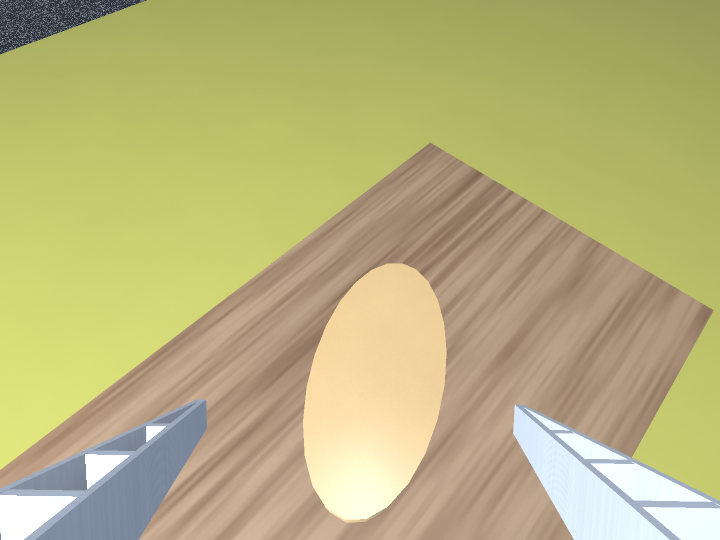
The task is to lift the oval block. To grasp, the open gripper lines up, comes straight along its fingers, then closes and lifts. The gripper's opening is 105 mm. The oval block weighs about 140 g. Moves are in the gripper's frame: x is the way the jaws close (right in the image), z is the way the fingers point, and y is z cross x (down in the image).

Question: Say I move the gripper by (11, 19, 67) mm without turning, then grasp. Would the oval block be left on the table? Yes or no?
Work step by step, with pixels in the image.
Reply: Open fingertips: (277, 389) and (484, 392)
Their height above the table: 7 mm
Way in: clear.
The fingers overlap it by 26 mm from their tips.
Width at the pads: 64 mm
Once gripped, the pads press on it head-on.
Weight: about 140 g
Center of mass: (377, 378)
The pads can hold that.
Answer: No

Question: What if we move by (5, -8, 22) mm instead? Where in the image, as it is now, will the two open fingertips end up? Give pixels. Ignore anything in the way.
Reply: (240, 369) and (508, 373)

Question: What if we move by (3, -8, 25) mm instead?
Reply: (235, 367) and (499, 371)

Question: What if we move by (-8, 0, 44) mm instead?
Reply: (224, 368) and (460, 372)
